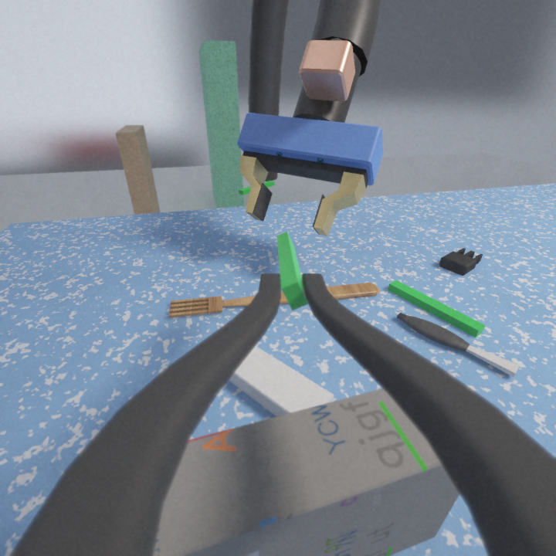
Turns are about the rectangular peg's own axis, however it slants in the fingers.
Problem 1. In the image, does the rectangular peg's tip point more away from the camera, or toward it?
Away

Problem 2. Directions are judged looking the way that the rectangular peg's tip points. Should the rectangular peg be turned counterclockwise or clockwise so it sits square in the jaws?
Clockwise

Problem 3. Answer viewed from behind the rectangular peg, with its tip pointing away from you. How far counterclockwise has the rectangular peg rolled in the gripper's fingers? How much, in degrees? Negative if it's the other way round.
25
